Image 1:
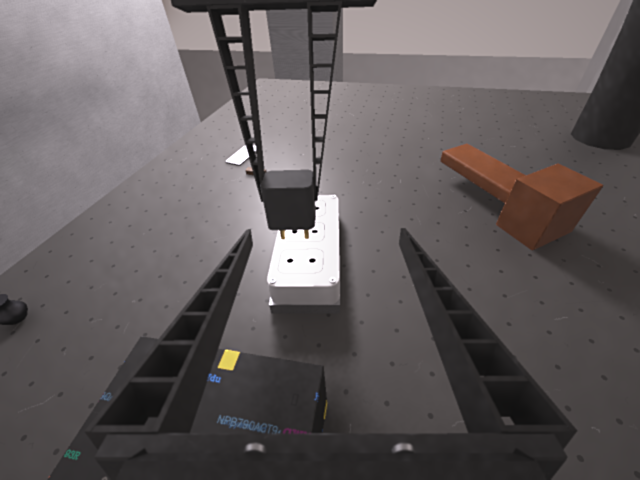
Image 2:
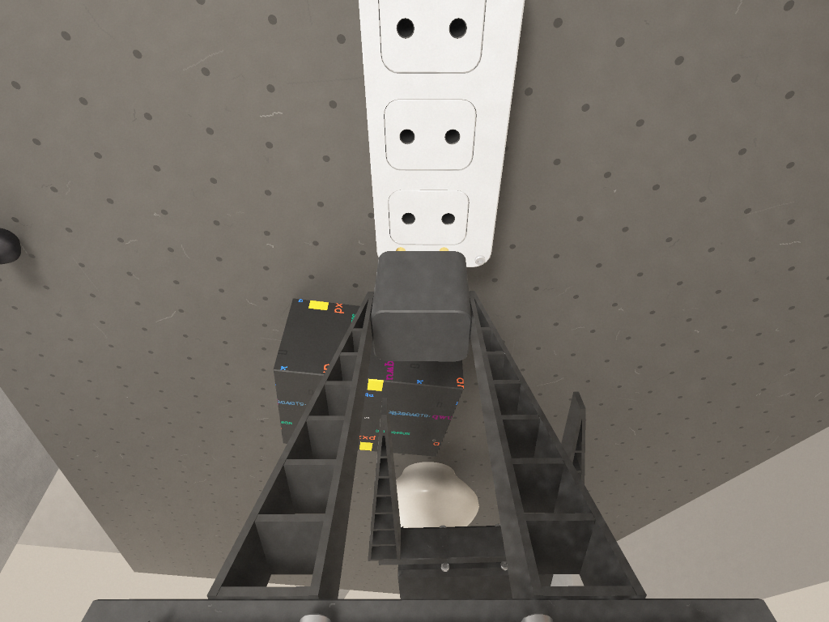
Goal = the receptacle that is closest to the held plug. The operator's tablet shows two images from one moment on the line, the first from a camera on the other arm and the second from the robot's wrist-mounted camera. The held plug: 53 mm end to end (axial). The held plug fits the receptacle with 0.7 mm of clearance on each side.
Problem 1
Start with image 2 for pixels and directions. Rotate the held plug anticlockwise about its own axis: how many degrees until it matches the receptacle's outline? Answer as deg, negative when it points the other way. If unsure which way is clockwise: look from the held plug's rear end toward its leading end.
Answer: 0
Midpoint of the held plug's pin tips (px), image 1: (295, 238)
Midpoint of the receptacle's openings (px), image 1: (301, 260)
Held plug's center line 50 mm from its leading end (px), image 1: (287, 182)
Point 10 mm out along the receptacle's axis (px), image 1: (300, 251)
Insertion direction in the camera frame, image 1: [0.05, 0.77, 0.64]
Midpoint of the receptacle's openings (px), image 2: (428, 218)
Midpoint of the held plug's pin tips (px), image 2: (422, 250)
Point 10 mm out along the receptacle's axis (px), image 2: (428, 230)
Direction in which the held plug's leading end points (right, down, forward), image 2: [0.02, -0.68, 0.73]
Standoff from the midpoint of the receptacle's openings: 25 mm
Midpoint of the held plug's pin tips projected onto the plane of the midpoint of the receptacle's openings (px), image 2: (422, 220)
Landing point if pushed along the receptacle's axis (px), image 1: (298, 261)

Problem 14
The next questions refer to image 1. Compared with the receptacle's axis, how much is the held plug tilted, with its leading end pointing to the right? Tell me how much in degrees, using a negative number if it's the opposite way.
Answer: 0

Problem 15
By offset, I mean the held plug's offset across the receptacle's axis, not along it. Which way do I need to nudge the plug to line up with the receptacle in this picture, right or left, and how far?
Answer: Right, 3 mm

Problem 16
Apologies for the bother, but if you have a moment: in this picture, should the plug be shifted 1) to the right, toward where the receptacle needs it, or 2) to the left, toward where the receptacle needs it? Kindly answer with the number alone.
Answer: 1
